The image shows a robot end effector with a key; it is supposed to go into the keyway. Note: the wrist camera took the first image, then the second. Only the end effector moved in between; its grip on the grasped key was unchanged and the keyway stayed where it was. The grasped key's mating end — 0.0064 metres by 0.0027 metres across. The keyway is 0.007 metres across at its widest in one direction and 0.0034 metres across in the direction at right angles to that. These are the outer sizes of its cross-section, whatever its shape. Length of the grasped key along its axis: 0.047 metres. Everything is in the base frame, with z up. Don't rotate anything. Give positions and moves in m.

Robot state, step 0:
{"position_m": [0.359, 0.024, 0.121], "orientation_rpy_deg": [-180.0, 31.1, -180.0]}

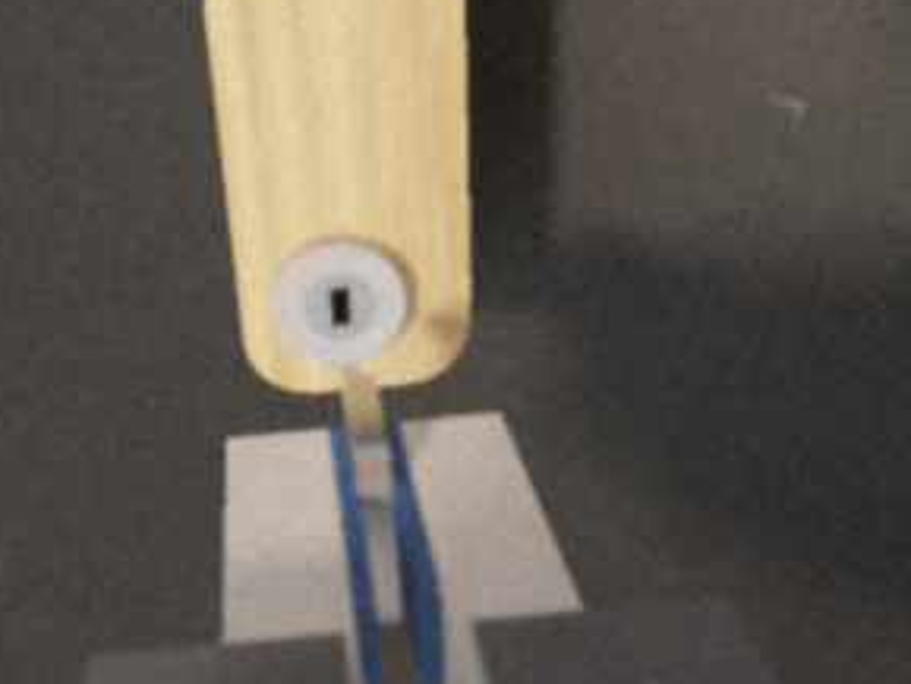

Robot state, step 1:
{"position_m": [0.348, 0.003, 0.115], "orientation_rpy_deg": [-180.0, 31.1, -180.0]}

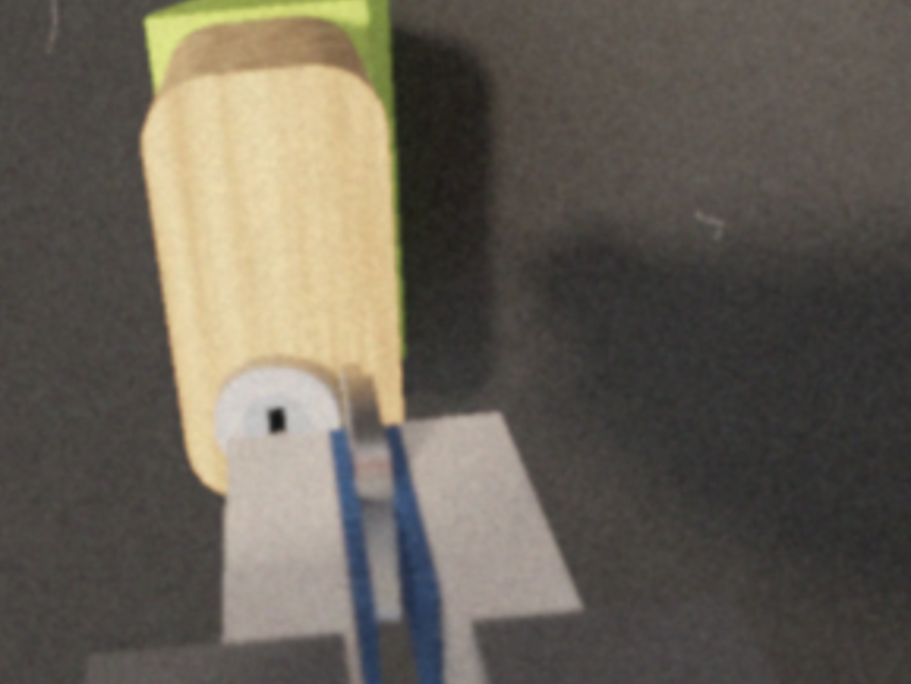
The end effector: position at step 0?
[0.359, 0.024, 0.121]
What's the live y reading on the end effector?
0.003 m
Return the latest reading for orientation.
[-180.0, 31.1, -180.0]
